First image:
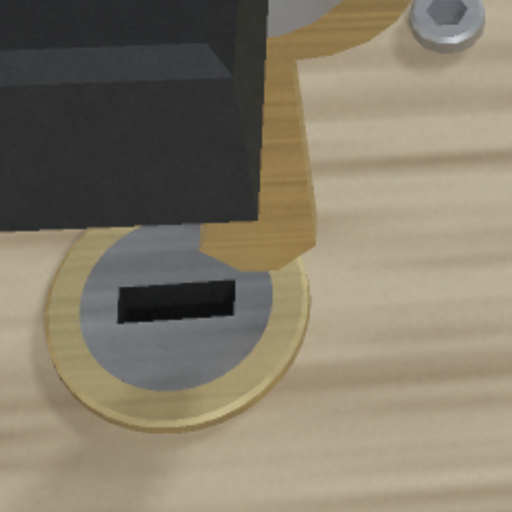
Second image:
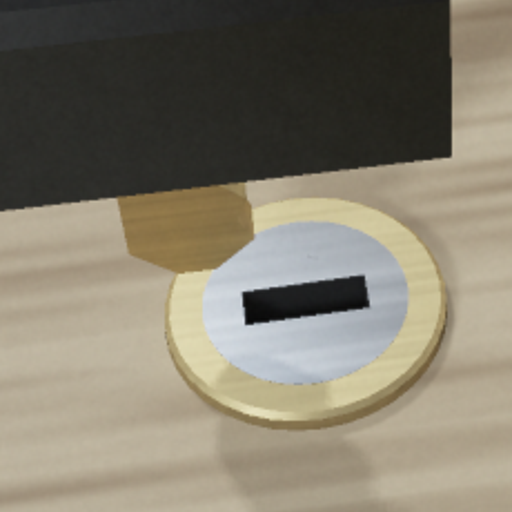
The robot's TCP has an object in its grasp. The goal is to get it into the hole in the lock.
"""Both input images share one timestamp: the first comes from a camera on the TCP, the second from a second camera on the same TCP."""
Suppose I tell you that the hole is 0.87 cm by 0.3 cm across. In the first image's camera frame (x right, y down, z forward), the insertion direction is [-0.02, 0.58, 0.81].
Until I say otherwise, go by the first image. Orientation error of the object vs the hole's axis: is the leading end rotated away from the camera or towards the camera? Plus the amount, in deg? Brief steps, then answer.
Leading end at (261, 255)
10 mm back along its center line: (247, 174)
If it were straight, that would be at (245, 187)
The difference has a component of 12.5 px away from the camera
At about 12.48 px/mm, that's 12.5 / 12.48 = 1.0 mm
Its upper end leans asin(1.0 / 10) = 6° that way, so its leading end points towards the camera
Answer: 6 degrees towards
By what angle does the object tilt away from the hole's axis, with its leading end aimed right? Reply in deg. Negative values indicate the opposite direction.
-2
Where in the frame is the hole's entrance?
(176, 301)
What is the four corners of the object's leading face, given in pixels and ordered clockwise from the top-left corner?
(244, 240), (279, 238), (278, 270), (242, 272)
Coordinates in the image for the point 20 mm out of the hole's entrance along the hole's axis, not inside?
(134, 169)
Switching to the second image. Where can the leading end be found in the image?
(196, 254)
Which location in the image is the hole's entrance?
(305, 300)
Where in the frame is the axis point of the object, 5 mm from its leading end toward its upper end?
(189, 212)
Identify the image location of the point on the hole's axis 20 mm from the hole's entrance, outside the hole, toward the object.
(287, 103)
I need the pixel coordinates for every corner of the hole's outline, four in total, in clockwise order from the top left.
(241, 292), (364, 274), (370, 308), (245, 326)
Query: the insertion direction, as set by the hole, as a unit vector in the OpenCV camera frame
[-0.01, 0.74, 0.67]
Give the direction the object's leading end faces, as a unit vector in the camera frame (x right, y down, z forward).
[-0.02, 0.66, 0.75]
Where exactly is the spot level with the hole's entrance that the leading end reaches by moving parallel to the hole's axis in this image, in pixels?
(205, 314)
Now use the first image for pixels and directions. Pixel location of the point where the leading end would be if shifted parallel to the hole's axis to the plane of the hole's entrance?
(270, 295)
